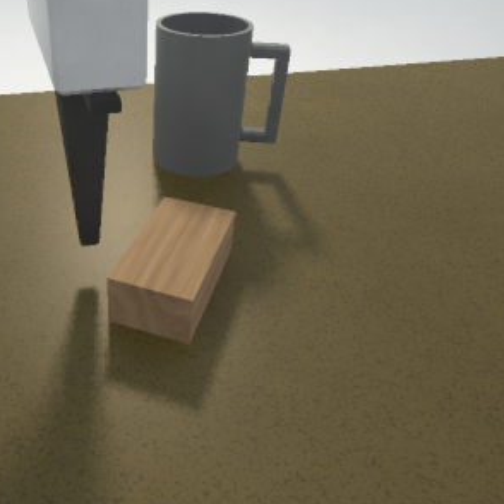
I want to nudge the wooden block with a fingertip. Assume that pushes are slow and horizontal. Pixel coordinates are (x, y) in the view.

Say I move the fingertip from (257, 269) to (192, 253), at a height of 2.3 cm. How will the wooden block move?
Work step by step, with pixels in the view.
In the view, it goes mostly left.
The center of mass is at (175, 263). Projected to the push's height, it's at (176, 250).
The push's line passes through the center of mass.
Pushing left, through the center of mass, slides it with almost no turn.
Answer: It slides along with almost no turn.
